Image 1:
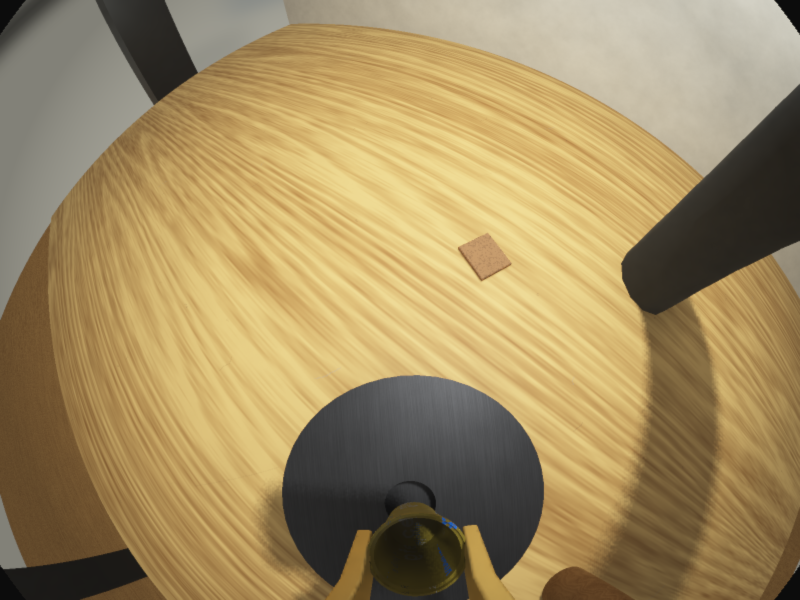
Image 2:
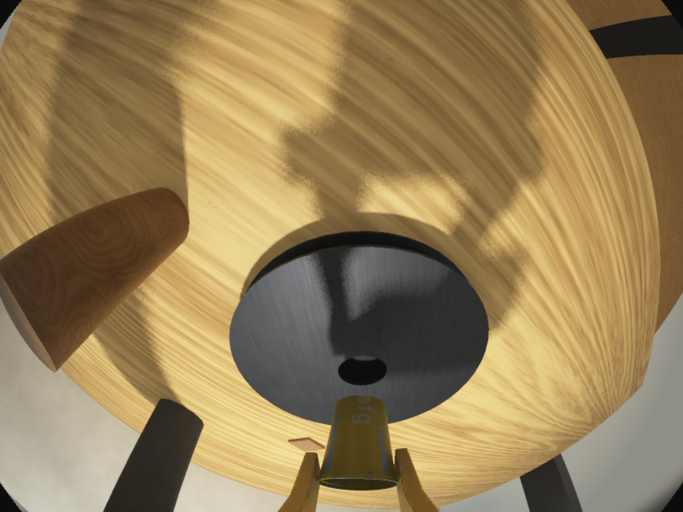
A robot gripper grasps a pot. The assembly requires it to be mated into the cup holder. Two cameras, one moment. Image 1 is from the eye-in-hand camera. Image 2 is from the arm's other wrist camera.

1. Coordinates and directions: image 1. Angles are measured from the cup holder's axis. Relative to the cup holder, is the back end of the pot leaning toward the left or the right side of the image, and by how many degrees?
Toward the right side, 3 degrees
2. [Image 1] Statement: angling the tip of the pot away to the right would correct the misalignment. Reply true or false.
true
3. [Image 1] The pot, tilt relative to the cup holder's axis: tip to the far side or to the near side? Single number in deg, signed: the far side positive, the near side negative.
3
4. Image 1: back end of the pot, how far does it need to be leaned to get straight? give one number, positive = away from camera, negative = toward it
+3°
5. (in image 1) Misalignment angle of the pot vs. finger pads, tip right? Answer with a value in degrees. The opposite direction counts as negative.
-4
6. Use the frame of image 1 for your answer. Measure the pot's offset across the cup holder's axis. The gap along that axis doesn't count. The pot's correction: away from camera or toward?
Toward the camera.
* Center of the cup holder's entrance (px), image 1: [410, 504]
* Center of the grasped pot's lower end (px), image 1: [413, 525]
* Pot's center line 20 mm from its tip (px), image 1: [415, 537]
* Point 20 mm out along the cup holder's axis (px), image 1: [409, 514]
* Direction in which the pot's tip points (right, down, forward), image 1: [0.00, 0.43, 0.90]
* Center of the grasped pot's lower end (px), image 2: [360, 406]
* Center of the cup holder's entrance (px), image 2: [362, 371]
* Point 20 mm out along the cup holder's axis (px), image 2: [363, 398]
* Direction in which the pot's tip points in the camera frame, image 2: [0.07, -0.48, 0.87]
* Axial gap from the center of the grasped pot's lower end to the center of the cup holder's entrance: 28.2 mm
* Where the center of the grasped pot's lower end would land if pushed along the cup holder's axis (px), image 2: [359, 368]
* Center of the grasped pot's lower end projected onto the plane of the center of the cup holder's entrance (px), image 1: [413, 509]
